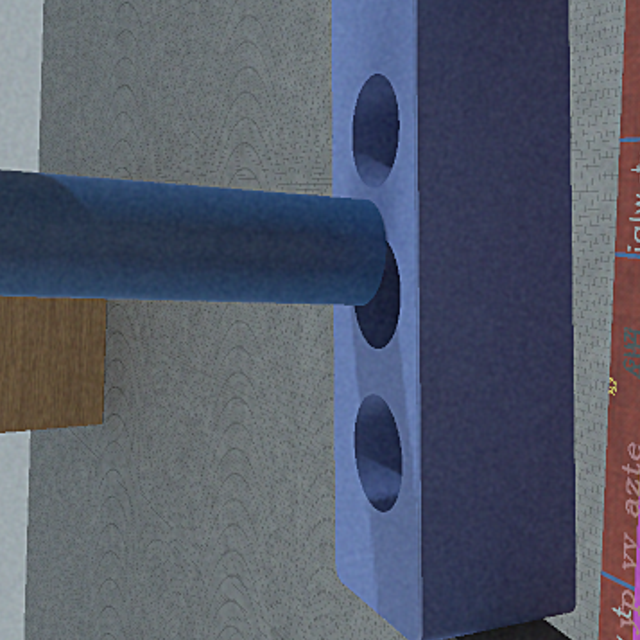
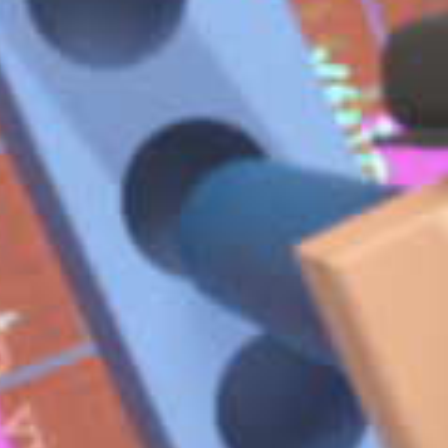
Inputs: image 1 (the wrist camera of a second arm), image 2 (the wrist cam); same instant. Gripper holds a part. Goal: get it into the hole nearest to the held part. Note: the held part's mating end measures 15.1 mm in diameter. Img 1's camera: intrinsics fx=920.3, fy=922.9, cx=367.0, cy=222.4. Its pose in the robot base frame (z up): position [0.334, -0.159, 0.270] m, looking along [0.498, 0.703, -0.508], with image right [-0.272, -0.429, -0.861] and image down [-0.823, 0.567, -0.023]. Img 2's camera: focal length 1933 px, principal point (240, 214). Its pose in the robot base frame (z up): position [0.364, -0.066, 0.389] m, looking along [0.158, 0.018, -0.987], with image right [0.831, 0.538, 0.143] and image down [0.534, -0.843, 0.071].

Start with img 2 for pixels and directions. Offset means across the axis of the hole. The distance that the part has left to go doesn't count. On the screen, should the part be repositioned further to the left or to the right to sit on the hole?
It should be repositioned further to the left.
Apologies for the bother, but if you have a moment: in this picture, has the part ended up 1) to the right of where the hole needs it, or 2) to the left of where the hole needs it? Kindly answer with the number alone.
1
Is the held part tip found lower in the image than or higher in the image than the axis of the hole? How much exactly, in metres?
0.0036 m lower
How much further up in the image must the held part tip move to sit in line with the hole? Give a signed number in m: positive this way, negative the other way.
0.0036
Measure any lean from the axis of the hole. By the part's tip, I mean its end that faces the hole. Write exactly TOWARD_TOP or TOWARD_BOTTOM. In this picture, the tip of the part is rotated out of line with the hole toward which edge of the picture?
TOWARD_TOP
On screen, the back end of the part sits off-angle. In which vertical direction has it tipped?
Down
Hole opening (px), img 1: (375, 291)
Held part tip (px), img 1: (362, 252)
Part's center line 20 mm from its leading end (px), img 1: (226, 244)
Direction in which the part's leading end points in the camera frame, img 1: [0.90, 0.06, 0.43]
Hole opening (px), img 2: (201, 199)
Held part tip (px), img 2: (253, 236)
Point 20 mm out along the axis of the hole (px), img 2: (250, 199)
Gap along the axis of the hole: 0.0007 m
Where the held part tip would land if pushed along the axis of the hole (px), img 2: (252, 236)
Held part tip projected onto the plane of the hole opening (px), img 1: (366, 252)
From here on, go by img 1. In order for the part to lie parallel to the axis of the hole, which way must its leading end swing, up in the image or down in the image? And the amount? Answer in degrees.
3° up
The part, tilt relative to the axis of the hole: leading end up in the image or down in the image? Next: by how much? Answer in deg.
3° down
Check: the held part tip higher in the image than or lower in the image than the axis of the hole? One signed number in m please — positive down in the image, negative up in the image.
-0.0055
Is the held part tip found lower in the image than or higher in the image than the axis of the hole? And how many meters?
0.0055 m higher
